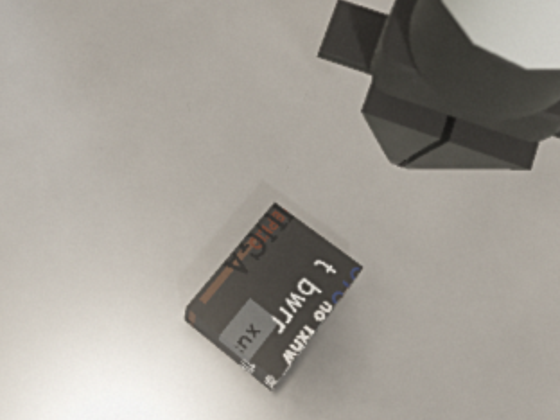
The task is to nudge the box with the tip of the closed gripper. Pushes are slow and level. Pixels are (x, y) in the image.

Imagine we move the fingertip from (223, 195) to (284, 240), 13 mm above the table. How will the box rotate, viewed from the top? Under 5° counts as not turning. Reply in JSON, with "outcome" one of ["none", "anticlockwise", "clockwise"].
{"outcome": "clockwise"}
